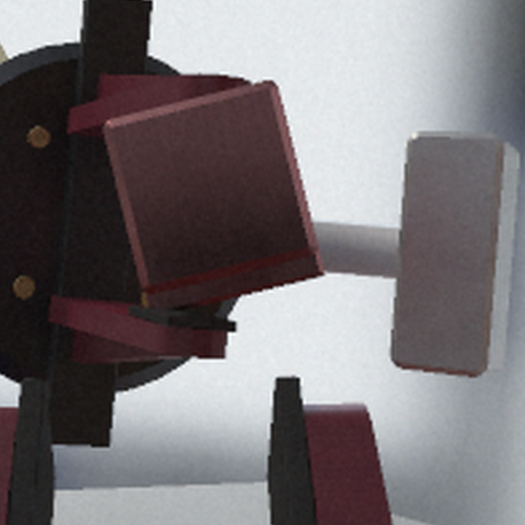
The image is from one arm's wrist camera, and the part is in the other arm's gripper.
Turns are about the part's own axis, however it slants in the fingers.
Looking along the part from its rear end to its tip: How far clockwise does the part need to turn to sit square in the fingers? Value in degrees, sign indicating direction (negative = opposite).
-19
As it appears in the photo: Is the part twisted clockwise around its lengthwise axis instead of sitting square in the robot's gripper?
no
